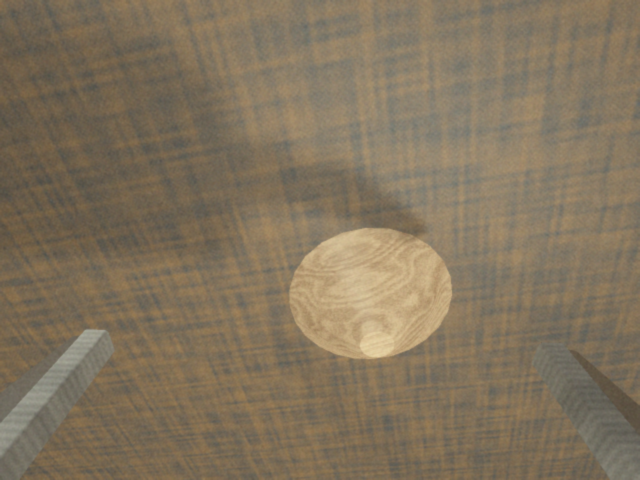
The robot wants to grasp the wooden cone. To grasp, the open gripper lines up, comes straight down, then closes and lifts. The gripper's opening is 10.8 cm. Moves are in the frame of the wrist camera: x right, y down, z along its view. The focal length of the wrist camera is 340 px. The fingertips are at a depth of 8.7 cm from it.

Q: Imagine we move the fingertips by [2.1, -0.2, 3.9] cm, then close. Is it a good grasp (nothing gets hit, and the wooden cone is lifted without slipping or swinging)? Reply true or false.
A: false

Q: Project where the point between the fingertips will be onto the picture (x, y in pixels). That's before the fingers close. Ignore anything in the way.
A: [377, 307]

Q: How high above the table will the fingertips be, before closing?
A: 1.7 cm
